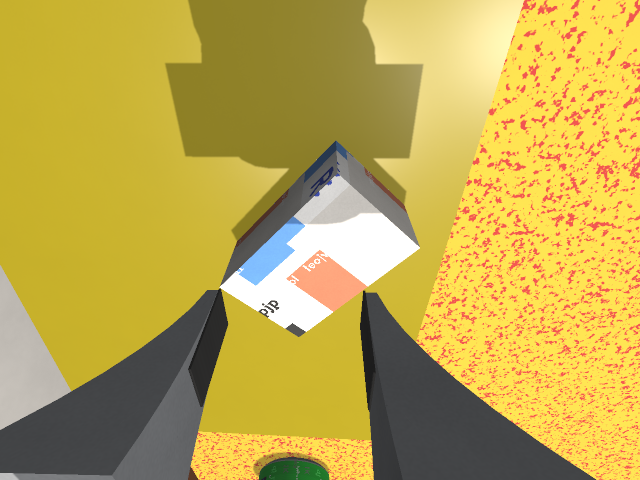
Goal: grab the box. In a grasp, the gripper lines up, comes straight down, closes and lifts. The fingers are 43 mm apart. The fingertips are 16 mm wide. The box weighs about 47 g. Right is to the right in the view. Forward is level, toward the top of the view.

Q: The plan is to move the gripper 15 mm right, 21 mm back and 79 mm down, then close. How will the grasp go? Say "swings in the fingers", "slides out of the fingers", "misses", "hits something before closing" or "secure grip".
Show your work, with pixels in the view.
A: Open fingertips: (295, 229) and (375, 230)
Their height above the table: 16 mm
Way in: a finger hits the box at (381, 271).
Answer: hits something before closing
